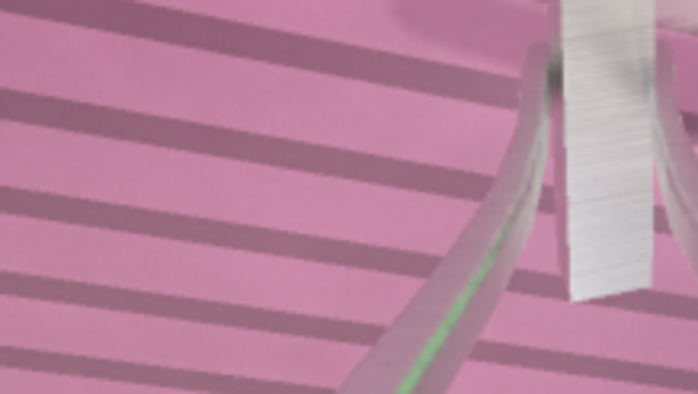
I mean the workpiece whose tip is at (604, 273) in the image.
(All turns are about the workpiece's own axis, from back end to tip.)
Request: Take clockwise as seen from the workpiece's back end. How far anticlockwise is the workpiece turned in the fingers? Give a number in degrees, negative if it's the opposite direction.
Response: 14
